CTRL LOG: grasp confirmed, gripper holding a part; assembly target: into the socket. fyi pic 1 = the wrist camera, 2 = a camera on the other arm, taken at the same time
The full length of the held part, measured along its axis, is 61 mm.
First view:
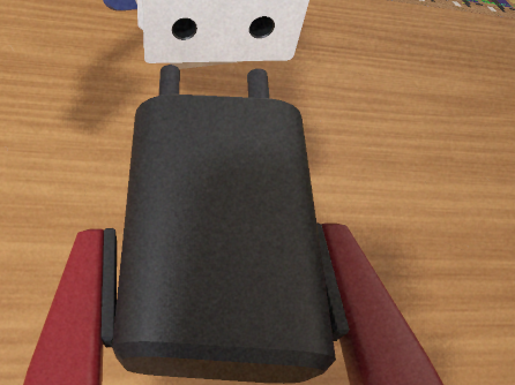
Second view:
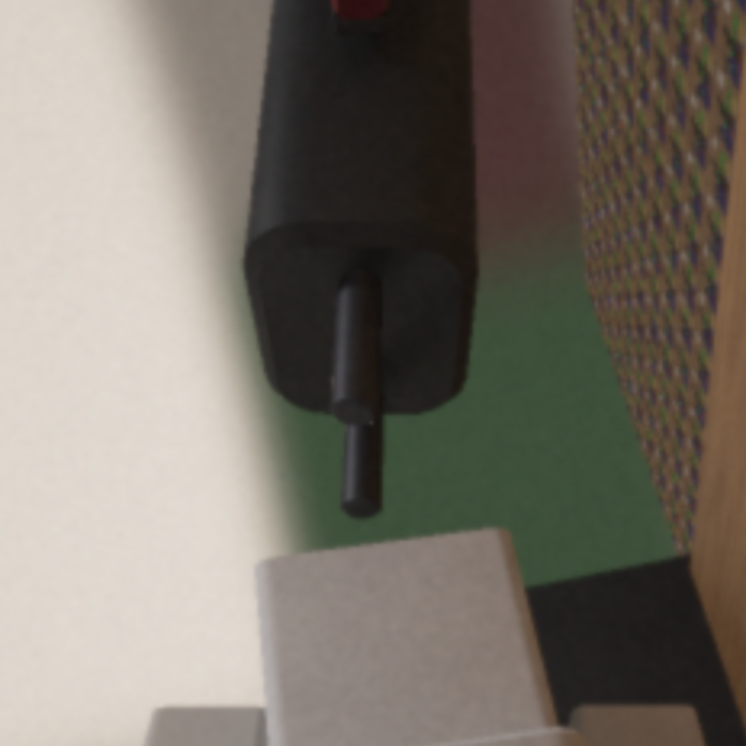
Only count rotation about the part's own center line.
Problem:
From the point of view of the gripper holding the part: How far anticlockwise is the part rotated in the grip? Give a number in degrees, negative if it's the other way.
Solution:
0.4

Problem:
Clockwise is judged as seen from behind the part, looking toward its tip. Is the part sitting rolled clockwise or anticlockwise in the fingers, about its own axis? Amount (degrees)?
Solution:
Anticlockwise, 0.4°

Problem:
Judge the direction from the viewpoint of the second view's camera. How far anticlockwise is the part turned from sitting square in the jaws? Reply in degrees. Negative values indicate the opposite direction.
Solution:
-0.4
